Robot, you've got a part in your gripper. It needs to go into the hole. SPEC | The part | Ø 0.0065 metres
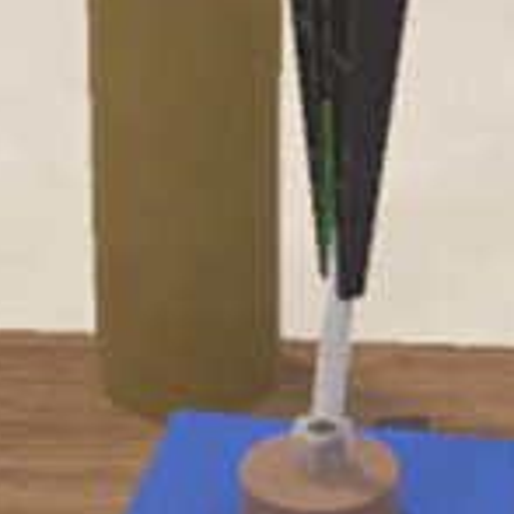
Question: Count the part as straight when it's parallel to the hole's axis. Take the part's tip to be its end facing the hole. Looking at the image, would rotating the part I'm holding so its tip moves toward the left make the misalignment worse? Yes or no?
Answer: Yes

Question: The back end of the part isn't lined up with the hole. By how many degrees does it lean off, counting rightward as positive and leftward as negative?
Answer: +6°

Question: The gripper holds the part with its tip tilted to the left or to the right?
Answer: The tip is tilted to the left.

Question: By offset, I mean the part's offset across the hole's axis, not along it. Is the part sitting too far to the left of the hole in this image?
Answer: No
